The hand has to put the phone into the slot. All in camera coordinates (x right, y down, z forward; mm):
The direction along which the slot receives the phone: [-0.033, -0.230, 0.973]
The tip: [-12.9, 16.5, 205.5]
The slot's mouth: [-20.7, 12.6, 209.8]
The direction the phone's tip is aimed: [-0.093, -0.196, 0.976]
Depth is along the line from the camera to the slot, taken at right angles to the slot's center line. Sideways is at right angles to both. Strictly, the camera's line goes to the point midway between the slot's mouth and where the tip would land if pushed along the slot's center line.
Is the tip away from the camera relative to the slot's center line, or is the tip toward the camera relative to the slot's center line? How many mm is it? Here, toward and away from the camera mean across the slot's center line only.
1.6 mm away
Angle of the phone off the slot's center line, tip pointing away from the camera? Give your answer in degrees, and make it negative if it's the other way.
+2
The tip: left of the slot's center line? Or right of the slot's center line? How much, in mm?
8.0 mm right
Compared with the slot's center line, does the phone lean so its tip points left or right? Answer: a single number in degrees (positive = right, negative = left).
-3
